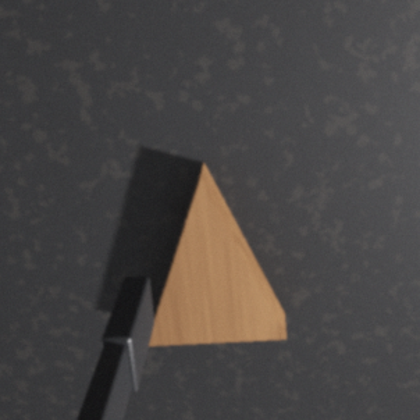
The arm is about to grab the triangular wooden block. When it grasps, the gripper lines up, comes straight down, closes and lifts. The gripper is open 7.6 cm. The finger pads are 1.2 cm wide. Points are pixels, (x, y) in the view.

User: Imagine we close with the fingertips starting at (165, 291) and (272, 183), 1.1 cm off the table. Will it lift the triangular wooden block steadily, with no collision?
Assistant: No
